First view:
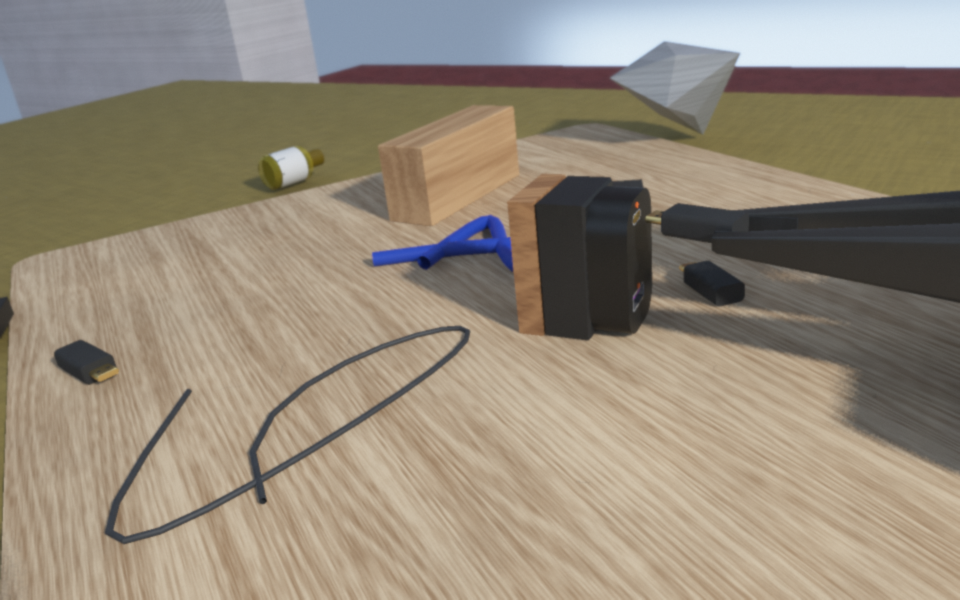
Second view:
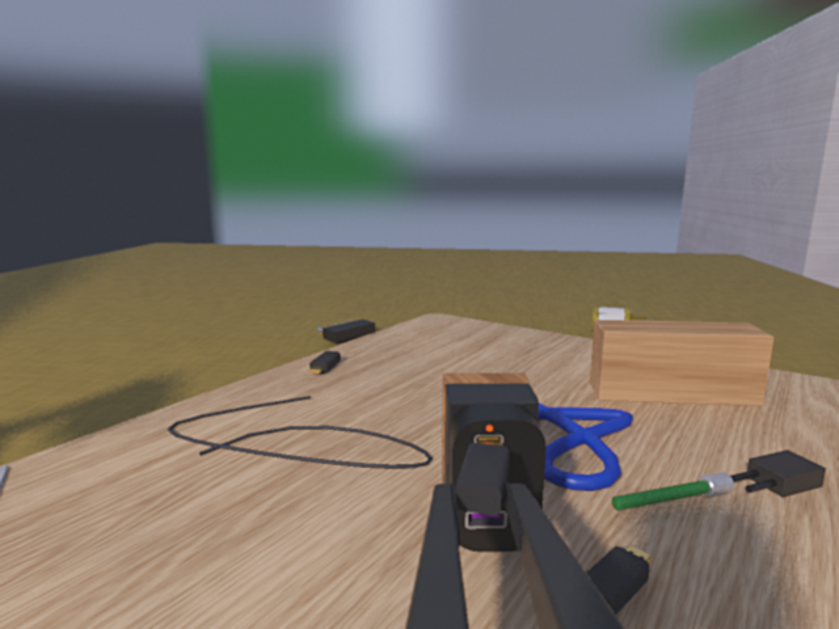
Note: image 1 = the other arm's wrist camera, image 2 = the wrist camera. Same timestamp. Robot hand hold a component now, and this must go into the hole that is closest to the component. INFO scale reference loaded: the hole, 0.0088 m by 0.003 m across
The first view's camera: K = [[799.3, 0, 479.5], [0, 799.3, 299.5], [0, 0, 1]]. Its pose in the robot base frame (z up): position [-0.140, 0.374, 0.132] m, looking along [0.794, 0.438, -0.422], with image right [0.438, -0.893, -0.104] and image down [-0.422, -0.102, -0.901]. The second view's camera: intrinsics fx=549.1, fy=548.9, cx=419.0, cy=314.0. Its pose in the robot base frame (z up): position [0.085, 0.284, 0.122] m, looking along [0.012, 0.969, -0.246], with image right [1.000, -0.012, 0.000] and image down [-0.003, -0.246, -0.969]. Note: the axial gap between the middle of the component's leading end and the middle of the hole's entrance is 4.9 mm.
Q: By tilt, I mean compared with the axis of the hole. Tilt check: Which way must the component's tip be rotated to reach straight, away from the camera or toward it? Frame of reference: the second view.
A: The tip must be rotated 5° toward the camera.
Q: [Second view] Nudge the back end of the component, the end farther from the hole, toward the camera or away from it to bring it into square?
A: Away from it
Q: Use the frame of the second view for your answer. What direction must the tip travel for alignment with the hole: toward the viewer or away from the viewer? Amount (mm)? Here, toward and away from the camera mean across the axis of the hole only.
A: Away, 0.6 mm
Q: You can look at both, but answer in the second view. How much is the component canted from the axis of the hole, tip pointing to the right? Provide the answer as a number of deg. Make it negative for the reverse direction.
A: +14
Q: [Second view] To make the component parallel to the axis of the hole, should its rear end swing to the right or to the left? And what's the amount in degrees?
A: Right, 14°
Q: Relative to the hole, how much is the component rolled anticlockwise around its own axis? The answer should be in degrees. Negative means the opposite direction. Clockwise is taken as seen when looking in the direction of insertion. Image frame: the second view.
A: 0
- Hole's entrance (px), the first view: (636, 217)
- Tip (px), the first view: (650, 216)
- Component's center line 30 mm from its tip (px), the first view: (736, 228)
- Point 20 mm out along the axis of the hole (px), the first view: (696, 220)
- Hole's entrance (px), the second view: (489, 440)
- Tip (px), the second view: (491, 445)
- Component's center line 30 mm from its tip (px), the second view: (478, 496)
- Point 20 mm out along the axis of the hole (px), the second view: (498, 472)
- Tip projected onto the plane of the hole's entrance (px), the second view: (489, 438)
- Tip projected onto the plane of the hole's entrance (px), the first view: (636, 215)
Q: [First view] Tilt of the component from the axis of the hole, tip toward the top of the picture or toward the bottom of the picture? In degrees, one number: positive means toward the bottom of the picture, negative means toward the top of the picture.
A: -5
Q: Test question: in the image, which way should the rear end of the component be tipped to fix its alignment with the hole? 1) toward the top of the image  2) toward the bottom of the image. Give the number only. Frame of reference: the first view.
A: 1
